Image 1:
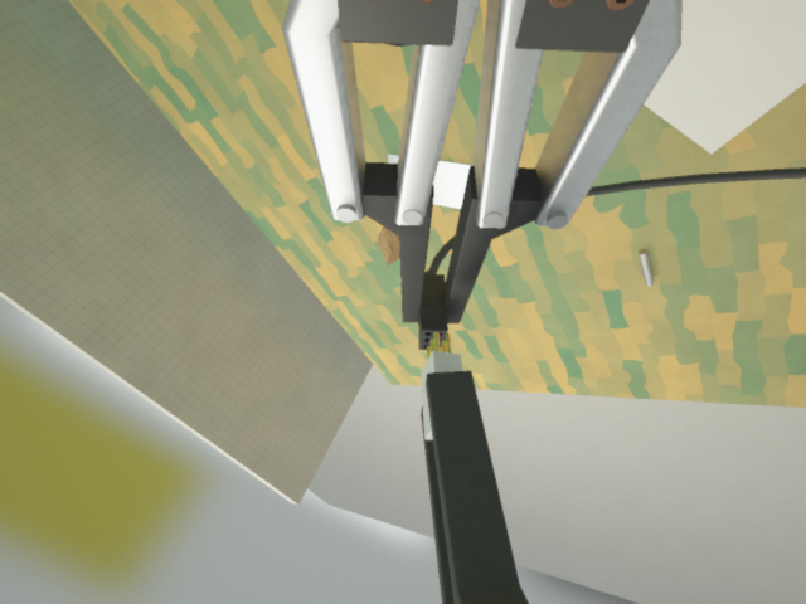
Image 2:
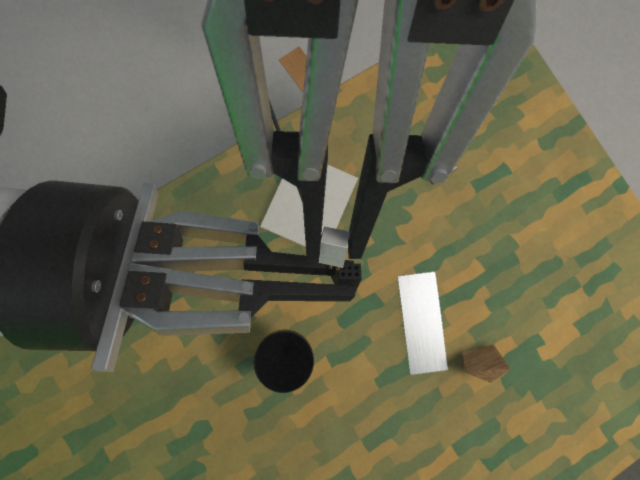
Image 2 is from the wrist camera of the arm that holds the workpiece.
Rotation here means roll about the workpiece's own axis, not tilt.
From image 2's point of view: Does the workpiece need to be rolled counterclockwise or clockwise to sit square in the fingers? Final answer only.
Counterclockwise

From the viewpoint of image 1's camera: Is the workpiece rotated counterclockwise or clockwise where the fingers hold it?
Clockwise

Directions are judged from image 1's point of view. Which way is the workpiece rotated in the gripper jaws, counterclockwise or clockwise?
Clockwise

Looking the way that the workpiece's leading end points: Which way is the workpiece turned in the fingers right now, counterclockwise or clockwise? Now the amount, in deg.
Clockwise, 13°
